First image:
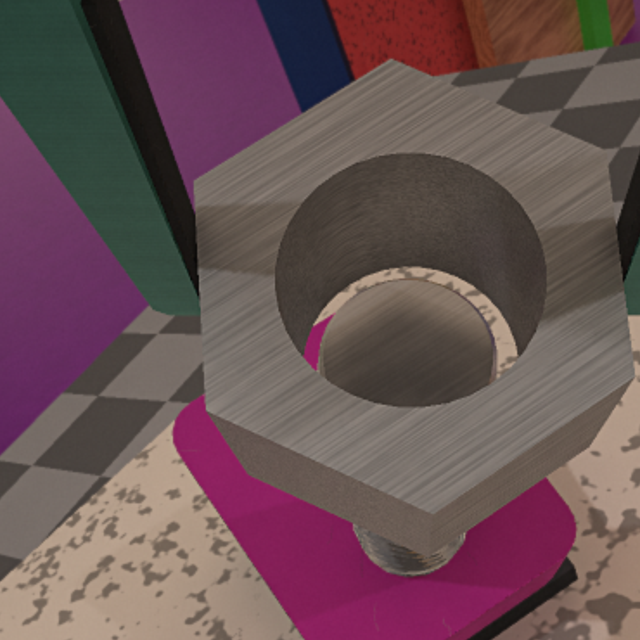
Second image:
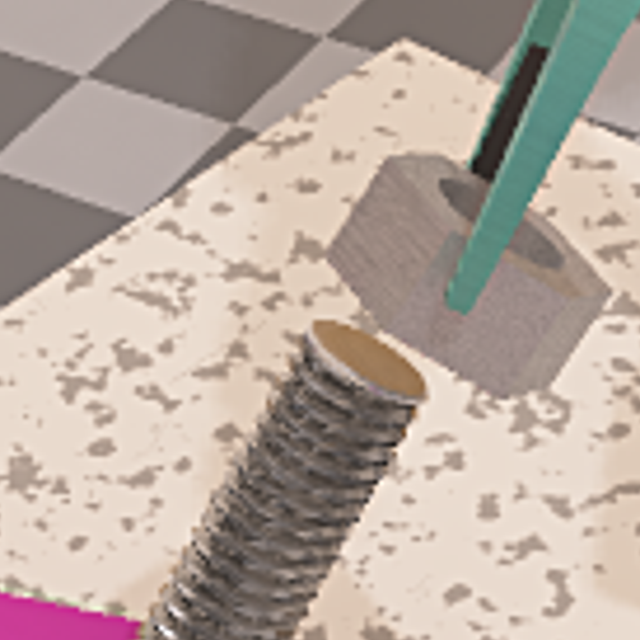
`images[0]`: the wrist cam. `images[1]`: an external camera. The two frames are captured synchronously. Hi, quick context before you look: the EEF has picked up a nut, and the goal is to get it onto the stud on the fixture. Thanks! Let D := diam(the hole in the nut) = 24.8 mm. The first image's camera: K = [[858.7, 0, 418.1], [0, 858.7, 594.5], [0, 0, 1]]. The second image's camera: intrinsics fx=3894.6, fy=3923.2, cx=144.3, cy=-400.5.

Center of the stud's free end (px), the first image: (408, 356)
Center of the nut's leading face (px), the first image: (410, 368)
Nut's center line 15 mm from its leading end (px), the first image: (411, 305)
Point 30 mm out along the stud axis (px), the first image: (405, 200)
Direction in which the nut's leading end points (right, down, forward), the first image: [-0.01, 0.14, 0.99]
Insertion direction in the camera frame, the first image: [0.00, 0.22, 0.98]
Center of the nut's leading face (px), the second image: (435, 323)
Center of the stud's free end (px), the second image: (369, 356)
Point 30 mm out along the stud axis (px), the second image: (454, 203)
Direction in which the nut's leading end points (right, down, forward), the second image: [-0.52, 0.84, 0.16]
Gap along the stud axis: 10 mm
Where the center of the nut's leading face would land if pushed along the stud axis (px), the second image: (406, 375)
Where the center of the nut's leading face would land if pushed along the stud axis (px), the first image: (411, 406)
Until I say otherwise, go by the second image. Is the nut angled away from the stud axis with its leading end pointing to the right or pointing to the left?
Left
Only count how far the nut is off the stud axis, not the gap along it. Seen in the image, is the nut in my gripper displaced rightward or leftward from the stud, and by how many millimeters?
Rightward, 7 mm
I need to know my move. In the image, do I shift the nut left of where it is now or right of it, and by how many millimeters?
Left of it, 7 mm
